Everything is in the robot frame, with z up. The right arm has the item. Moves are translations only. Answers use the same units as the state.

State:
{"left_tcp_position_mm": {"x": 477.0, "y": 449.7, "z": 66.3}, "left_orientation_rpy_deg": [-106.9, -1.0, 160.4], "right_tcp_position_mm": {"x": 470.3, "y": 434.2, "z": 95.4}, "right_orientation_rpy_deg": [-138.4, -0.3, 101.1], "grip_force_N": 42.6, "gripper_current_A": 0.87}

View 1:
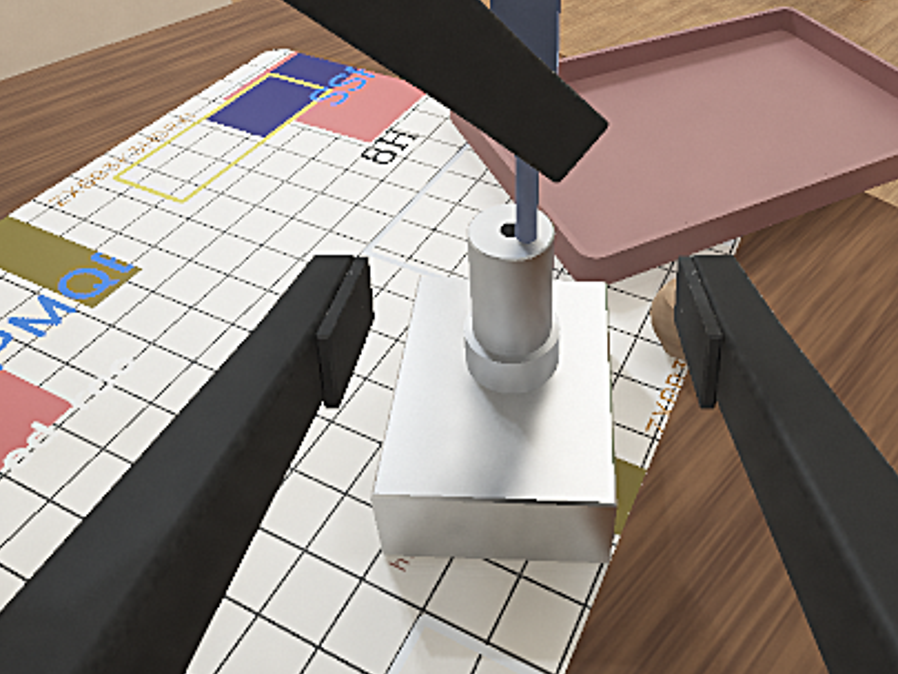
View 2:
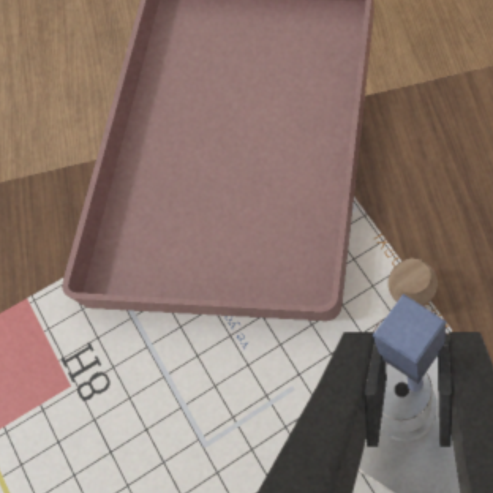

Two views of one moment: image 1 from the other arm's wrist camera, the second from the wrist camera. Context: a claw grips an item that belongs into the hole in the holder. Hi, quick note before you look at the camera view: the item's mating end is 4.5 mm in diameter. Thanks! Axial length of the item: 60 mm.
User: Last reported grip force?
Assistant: 42.6 N

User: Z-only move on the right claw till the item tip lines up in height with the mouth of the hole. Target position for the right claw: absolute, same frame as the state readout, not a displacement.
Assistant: {"x": 470.3, "y": 434.2, "z": 95.2}
